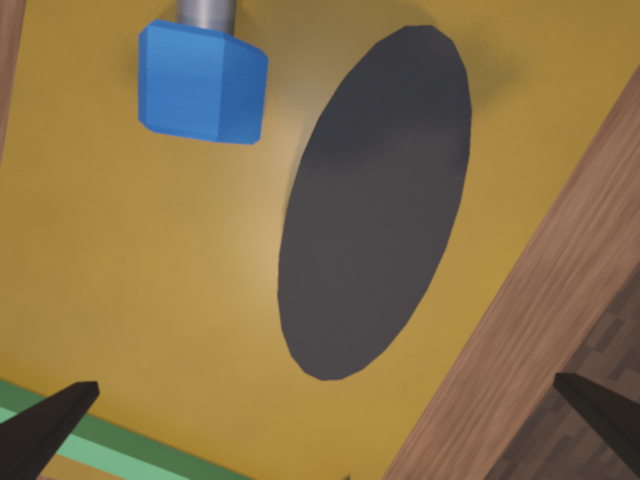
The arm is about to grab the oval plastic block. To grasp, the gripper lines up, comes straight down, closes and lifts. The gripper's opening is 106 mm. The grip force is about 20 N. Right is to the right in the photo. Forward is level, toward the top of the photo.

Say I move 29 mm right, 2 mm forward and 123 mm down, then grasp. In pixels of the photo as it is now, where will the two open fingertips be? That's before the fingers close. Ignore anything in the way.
[273, 230] and [459, 229]

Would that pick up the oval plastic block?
Yes

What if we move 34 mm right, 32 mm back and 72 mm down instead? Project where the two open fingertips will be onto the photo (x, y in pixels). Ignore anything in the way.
[279, 331] and [507, 328]

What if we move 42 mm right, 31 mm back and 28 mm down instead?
[292, 403] and [599, 396]
